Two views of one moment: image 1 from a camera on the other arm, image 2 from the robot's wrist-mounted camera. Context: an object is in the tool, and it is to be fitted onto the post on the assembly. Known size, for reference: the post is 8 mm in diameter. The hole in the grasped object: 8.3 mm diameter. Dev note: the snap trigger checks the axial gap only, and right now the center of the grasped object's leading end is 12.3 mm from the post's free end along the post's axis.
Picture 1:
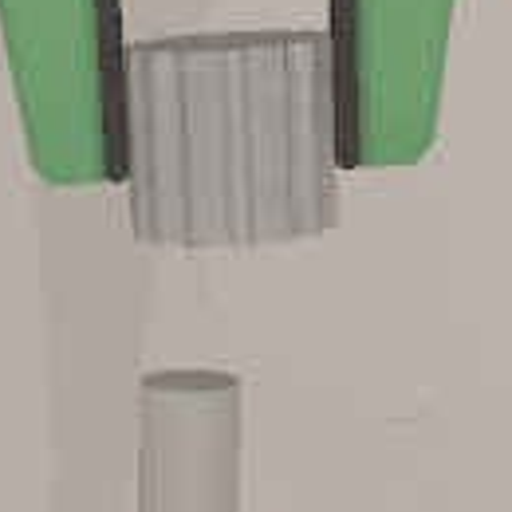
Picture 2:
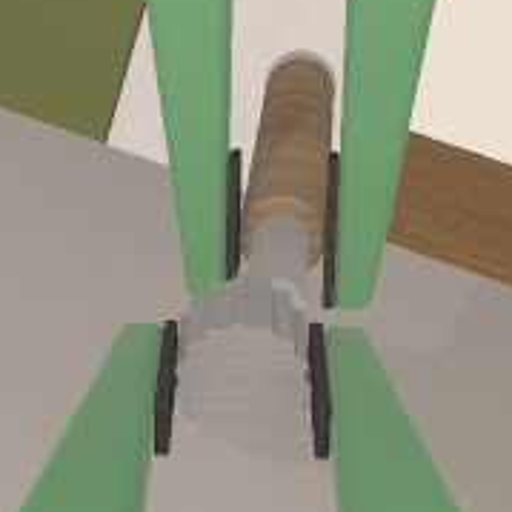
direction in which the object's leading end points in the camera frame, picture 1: [0.07, 0.94, 0.33]
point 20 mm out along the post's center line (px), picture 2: (264, 380)
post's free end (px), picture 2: (273, 306)
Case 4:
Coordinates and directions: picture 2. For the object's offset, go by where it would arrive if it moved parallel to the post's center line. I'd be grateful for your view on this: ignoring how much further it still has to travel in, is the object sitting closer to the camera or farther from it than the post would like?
closer
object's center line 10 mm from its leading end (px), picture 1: (229, 94)
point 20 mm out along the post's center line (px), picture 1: (195, 122)
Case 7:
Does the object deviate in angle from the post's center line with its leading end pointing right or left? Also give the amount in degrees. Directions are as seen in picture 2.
left, 4 degrees
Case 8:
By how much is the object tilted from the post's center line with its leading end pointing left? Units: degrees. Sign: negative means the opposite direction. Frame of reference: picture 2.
4
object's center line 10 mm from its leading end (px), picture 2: (242, 370)
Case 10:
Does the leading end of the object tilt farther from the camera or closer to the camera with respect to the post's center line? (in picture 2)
farther
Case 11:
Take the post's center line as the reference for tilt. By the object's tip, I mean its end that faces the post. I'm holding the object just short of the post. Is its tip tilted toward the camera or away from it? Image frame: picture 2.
Away from the camera.
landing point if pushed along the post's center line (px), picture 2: (249, 289)
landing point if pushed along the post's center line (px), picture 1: (230, 387)
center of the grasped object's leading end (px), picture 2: (242, 333)
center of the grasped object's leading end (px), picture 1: (234, 228)
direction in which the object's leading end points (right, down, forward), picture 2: [0.06, -0.41, 0.91]
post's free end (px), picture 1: (190, 380)
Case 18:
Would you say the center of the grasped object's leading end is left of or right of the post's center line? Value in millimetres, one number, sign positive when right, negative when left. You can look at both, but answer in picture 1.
3.1
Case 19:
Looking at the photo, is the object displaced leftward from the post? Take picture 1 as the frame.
No
